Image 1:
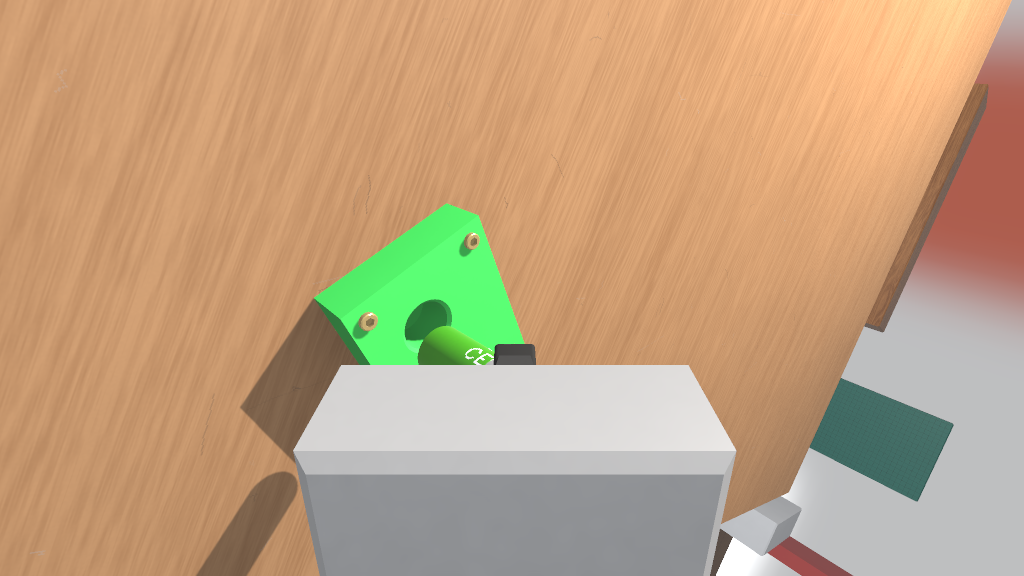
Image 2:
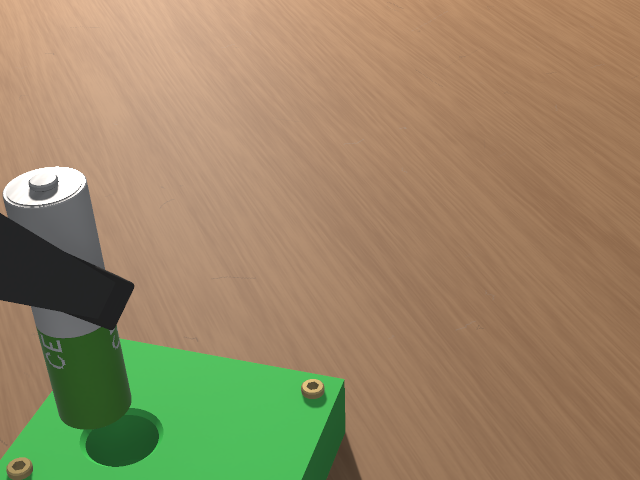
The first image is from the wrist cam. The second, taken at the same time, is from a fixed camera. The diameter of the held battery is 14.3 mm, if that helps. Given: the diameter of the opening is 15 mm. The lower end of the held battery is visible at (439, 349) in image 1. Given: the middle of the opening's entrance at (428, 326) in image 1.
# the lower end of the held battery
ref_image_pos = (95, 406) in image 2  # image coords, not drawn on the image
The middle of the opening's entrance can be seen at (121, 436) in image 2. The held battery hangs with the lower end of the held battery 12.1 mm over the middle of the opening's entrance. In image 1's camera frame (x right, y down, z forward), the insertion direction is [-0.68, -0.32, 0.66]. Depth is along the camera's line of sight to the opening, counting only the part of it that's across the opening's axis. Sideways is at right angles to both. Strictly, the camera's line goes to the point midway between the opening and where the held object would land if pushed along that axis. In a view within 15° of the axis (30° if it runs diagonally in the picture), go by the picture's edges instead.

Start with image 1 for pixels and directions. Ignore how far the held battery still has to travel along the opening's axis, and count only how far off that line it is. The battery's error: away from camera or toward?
Toward the camera.
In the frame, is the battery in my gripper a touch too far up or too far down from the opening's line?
down
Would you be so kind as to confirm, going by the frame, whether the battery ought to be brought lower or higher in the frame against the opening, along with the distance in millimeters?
Higher, 3.7 mm
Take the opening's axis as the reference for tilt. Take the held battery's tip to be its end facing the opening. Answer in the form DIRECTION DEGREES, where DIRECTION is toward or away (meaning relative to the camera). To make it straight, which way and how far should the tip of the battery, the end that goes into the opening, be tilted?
toward 2
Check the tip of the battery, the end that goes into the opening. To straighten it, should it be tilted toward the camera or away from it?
Toward the camera
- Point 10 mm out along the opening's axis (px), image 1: (449, 340)
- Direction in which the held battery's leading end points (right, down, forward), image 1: [-0.68, -0.29, 0.67]
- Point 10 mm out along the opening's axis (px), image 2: (115, 400)
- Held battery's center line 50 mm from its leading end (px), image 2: (44, 185)
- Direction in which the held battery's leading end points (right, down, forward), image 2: [0.06, 0.84, 0.54]
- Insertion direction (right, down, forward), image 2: [0.03, 0.83, 0.56]
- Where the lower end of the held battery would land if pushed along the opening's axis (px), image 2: (104, 450)
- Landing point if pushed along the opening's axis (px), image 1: (414, 332)
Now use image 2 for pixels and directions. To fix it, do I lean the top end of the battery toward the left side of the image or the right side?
Right side
